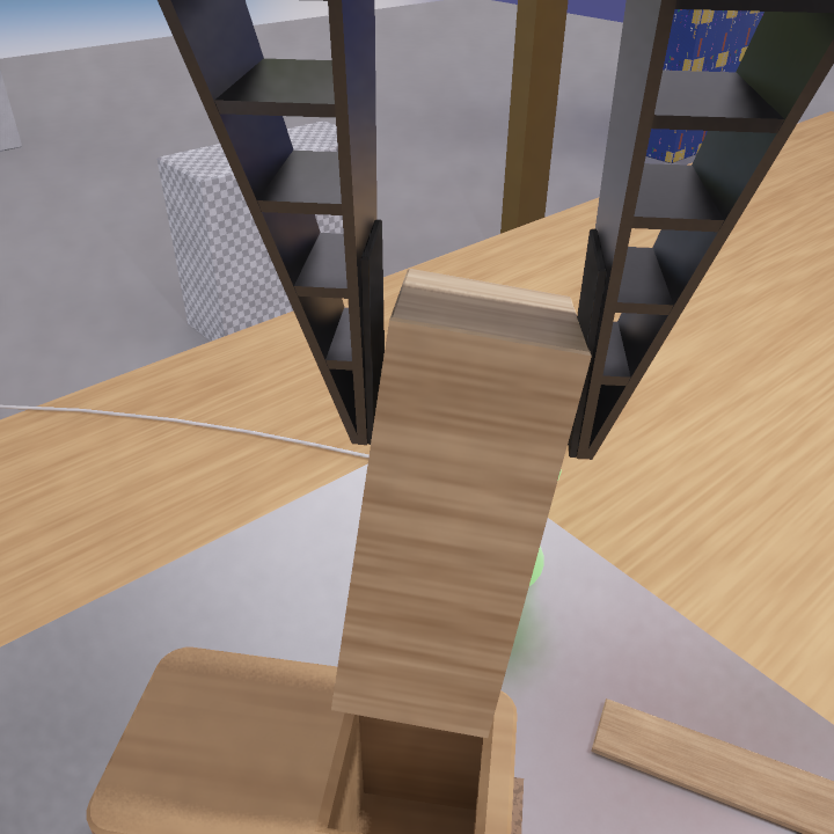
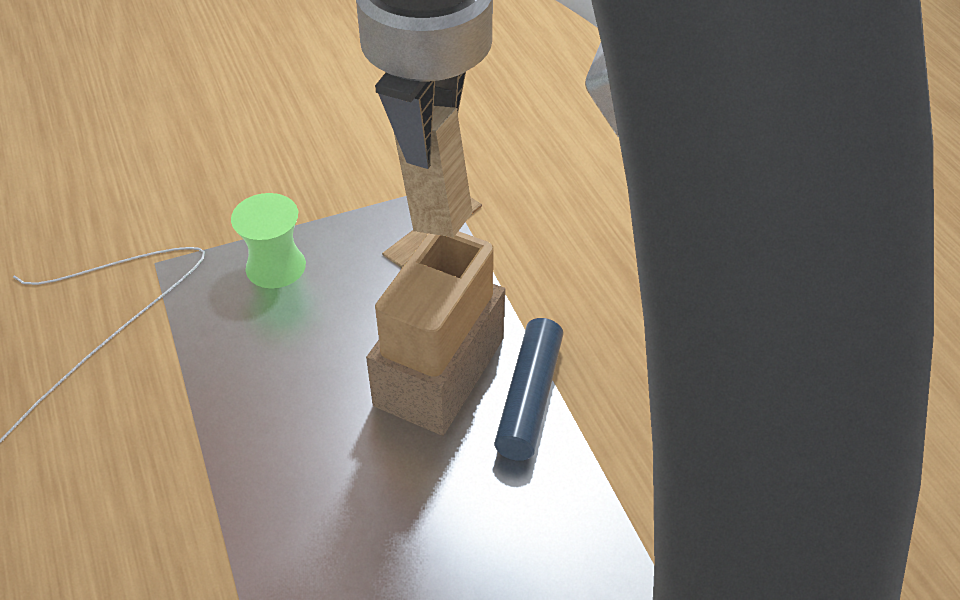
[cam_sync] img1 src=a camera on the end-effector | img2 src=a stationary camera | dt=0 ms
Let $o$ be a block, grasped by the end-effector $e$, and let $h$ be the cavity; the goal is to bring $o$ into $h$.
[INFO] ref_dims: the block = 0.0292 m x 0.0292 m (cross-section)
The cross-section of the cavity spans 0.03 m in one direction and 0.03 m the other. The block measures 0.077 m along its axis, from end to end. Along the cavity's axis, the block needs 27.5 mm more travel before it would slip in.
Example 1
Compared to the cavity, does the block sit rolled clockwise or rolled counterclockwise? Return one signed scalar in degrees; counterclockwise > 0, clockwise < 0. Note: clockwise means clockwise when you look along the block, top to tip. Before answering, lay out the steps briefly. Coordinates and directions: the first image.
Across its tip, its midline runs from x=345, y=656 to x=485, y=681
Matched to the cavity, that would run from x=346, y=654 to x=485, y=684
So it's rolled about 3° counterclockwise
Answer: 3
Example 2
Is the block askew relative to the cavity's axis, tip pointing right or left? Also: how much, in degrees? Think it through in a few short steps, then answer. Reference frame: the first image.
Tip at x=415, y=669
50 mm back along its center line: x=460, y=451
If it were straight, that would be at x=417, y=479
The difference has a component of 43.9 px right
At about 5.94 px/mm, that's 43.9 / 5.94 = 7.4 mm
Its top leans asin(7.4 / 50) = 9° that way, so its tip points left
Answer: 9° left
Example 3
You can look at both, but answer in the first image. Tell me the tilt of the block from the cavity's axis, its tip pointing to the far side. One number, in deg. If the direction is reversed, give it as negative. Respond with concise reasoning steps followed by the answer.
Tip at x=415, y=669
50 mm back along its center line: x=460, y=451
If it were straight, that would be at x=417, y=479
The difference has a component of 34.4 px to the far side
At about 3.79 px/mm, that's 34.4 / 3.79 = 9.1 mm
Its top leans asin(9.1 / 50) = 10° that way, so its tip points to the near side
Answer: -10
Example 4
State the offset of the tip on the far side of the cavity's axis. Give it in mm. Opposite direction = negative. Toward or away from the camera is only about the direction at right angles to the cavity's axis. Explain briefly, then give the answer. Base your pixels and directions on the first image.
The first image: tip at x=415, y=669, cavity at x=410, y=764
The second image: tip at x=443, y=222, cavity at x=450, y=253
Let g be the gap along the axis, d the offset away from the first image's camera, and s the offset to the right in the first image
s ≈ 0.8 mm
In the first image it looks 17.5 mm out along the axis: 0.5 g + 0.87 d = 17.5
In the second image it looks 20.5 mm out along the axis: 0.69 g + 0.25 d + 0.68 s = 20.5
Solving: g = 27.3 mm, d = 4.4 mm
Answer: 4.4
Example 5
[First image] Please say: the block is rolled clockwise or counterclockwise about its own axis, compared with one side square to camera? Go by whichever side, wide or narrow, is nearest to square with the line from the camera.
counterclockwise
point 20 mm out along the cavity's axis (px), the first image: x=411, y=710
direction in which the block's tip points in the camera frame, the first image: [-0.16, 0.89, 0.42]
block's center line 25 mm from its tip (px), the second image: x=437, y=189
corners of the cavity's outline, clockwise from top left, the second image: x=440, y=232, x=480, y=246, x=459, y=276, x=419, y=261
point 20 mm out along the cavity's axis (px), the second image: x=449, y=232
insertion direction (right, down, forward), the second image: [0.00, 0.66, 0.75]
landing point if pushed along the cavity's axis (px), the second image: x=444, y=251
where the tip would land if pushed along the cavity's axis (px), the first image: x=414, y=746
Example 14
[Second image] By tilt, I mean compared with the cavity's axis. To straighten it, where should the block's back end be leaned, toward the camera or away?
It should be leaned toward the camera.
